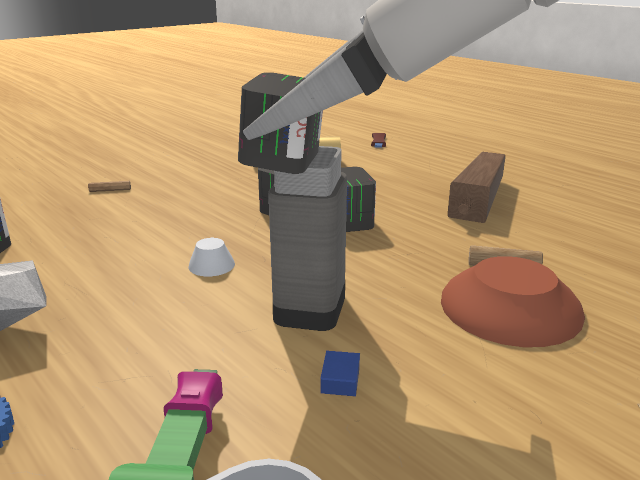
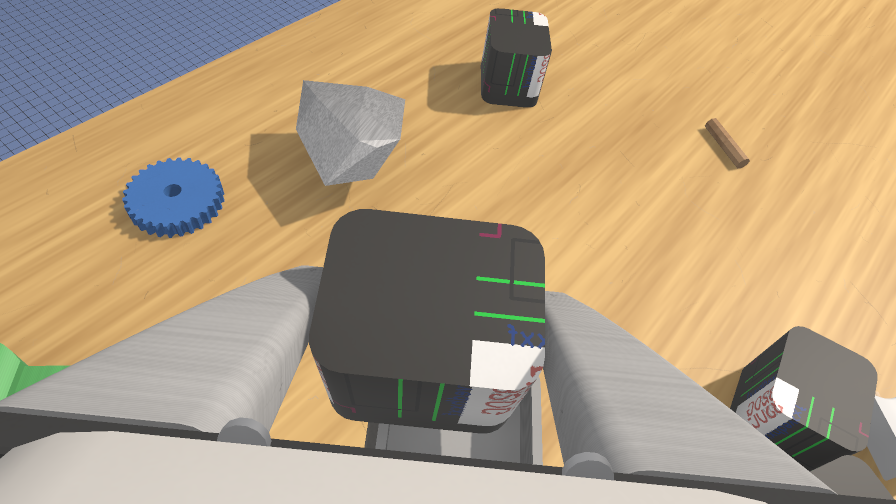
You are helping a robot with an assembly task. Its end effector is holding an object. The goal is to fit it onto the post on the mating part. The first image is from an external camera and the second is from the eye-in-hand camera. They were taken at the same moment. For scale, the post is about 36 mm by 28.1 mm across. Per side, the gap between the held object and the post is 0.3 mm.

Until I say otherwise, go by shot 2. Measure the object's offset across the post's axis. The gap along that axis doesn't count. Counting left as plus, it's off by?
11.3 mm
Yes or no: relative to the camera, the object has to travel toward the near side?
Yes
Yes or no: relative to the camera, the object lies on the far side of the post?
Yes
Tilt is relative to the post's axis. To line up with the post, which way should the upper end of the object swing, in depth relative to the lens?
Away from the lens
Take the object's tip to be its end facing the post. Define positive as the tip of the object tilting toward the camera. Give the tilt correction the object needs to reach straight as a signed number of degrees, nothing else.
6.9
